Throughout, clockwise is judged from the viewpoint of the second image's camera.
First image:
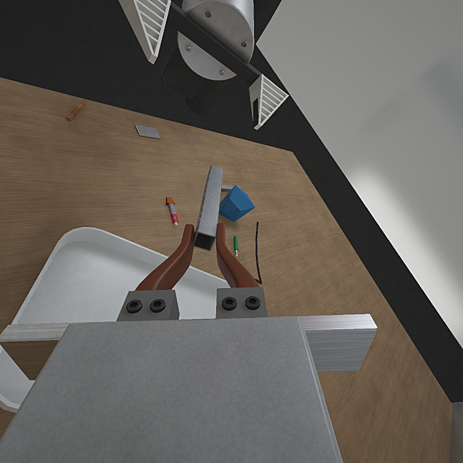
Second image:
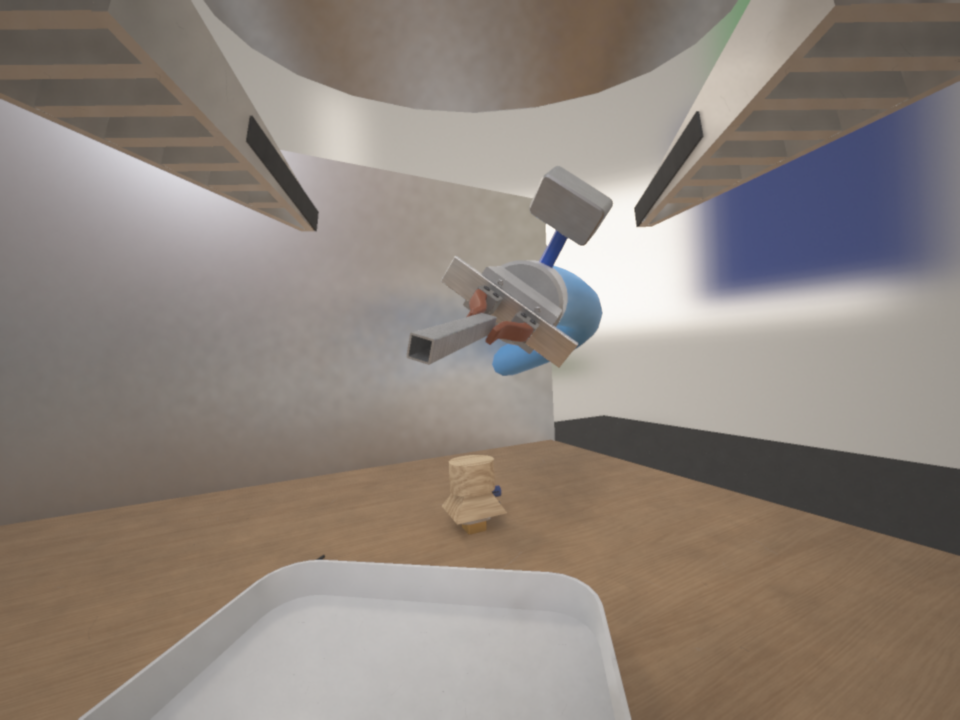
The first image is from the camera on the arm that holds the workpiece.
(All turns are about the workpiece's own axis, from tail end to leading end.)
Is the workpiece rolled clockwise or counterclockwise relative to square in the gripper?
Counterclockwise
